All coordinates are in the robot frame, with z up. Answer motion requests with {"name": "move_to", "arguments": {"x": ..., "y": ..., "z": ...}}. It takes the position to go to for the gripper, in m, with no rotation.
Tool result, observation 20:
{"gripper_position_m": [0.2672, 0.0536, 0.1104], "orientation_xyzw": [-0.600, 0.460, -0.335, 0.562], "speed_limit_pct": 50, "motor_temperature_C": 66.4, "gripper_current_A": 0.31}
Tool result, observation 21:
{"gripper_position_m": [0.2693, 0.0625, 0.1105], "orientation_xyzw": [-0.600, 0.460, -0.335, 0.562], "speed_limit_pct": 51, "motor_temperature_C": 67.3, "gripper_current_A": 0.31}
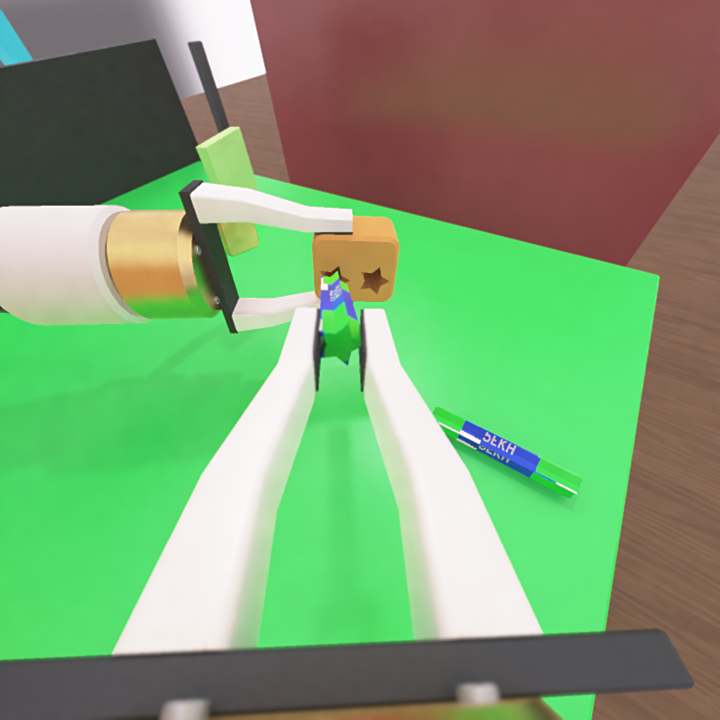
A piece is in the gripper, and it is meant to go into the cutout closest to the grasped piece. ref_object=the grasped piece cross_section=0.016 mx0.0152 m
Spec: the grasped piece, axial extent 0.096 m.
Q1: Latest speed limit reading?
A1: 51%
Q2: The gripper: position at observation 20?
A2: [0.2672, 0.0536, 0.1104]
